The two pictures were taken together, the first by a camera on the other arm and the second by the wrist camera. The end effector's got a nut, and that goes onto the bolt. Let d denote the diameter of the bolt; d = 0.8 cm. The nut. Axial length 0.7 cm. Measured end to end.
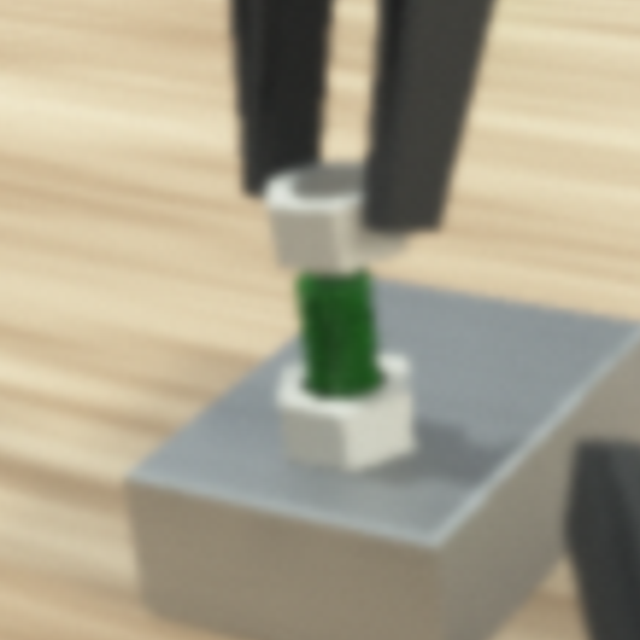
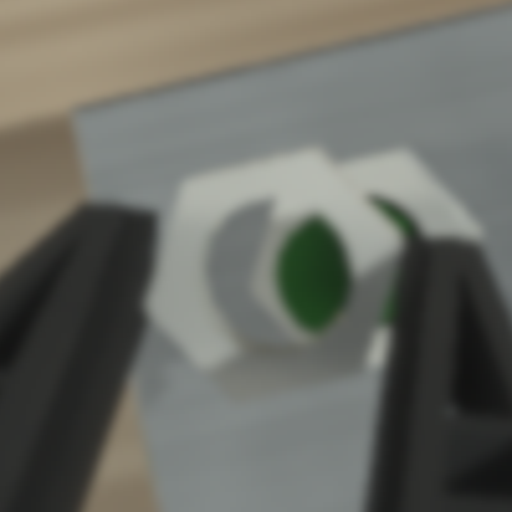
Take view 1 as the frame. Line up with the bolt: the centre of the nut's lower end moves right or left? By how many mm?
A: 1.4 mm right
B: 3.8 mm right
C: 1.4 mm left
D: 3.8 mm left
C
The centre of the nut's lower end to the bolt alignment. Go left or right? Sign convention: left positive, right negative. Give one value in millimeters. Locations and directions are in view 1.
1.4
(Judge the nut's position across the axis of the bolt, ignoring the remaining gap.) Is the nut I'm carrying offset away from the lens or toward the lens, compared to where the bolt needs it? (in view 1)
It's offset toward the lens.
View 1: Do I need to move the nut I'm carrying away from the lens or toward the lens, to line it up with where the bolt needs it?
I need to move it away from the lens.
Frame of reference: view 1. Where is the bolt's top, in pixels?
(332, 277)
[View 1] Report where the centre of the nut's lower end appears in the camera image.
(344, 248)
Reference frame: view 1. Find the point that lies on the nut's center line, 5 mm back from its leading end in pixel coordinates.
(336, 201)
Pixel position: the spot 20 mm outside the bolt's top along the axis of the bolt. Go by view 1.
(312, 92)
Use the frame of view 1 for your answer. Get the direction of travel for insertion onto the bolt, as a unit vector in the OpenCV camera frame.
[0.09, 0.93, 0.36]
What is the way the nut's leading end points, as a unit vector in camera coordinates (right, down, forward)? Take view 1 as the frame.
[0.15, 0.94, 0.29]
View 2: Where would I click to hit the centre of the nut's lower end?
(281, 268)
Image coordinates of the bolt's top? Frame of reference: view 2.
(337, 275)
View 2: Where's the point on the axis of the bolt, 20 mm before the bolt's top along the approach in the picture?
(289, 300)
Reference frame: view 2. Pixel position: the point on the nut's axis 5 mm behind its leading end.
(276, 274)
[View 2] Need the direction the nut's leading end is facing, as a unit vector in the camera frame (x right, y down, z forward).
[-0.05, 0.07, 1.00]
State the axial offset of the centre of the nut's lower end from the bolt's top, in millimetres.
4.2 mm
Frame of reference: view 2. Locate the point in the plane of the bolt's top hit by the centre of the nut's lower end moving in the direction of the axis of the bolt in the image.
(291, 264)
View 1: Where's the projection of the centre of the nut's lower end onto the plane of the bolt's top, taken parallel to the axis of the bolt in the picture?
(348, 286)
